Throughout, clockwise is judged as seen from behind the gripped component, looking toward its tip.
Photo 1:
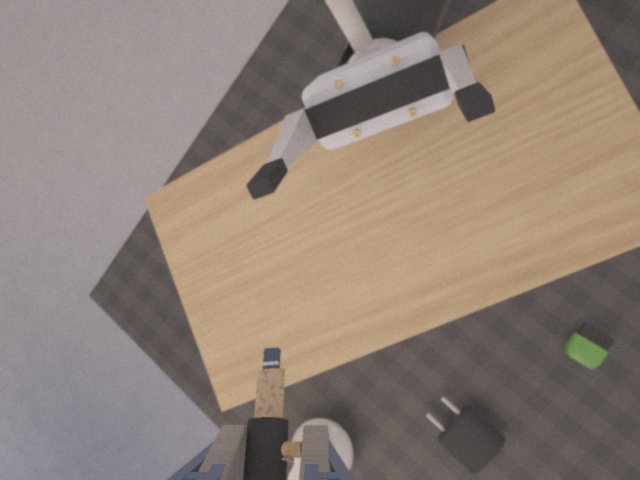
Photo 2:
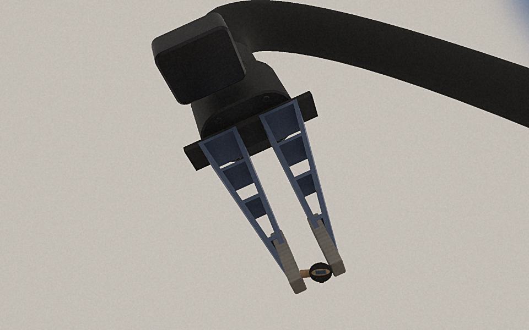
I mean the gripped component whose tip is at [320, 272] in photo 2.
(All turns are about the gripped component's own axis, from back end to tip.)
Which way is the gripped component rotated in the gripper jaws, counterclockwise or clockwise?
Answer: Counterclockwise
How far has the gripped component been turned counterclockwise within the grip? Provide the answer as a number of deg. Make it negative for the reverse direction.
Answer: 19
